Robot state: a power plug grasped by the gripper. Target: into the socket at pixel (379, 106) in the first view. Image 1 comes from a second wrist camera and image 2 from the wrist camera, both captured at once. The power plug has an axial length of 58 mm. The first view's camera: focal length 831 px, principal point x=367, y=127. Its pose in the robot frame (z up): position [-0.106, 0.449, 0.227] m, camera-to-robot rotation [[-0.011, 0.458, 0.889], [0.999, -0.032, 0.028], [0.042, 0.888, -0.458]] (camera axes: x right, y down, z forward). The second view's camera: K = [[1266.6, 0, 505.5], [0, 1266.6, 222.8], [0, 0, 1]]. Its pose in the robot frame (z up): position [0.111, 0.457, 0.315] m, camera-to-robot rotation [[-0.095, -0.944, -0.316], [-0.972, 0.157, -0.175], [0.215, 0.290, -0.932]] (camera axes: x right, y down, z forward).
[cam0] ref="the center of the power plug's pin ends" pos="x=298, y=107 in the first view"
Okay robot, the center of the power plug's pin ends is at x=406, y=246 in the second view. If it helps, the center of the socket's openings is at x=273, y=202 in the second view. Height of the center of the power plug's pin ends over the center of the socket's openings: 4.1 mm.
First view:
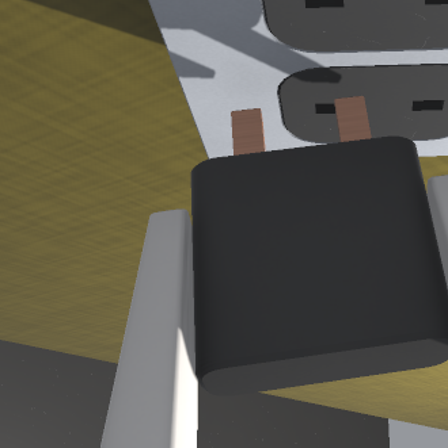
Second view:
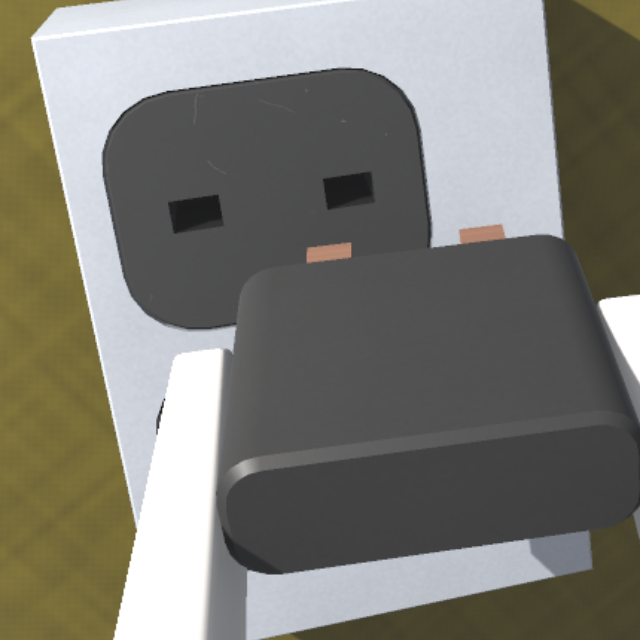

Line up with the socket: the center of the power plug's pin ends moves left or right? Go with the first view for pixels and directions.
Right
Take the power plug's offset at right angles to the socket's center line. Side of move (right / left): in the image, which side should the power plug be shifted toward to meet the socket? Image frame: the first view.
Right
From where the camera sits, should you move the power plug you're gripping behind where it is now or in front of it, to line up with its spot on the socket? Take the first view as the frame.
Behind
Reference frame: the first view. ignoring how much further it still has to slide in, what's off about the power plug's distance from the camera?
it's too close
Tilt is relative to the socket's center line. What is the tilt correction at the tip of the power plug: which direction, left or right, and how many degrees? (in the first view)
Right, 6°
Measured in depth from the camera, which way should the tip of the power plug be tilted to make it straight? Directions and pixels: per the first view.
Toward the camera
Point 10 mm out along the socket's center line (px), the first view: x=381, y=146
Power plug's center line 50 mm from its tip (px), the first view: x=325, y=326
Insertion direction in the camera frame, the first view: [-0.04, -0.89, 0.46]
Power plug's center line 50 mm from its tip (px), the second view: x=431, y=455
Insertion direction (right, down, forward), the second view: [-0.22, -0.29, 0.93]
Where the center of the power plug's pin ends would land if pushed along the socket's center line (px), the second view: x=402, y=237
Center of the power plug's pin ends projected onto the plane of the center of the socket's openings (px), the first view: x=298, y=90
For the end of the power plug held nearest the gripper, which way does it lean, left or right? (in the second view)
left
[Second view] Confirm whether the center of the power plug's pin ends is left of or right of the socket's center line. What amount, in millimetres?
Right, 16 mm
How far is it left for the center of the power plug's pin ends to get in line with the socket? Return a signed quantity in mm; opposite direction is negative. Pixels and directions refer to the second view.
16
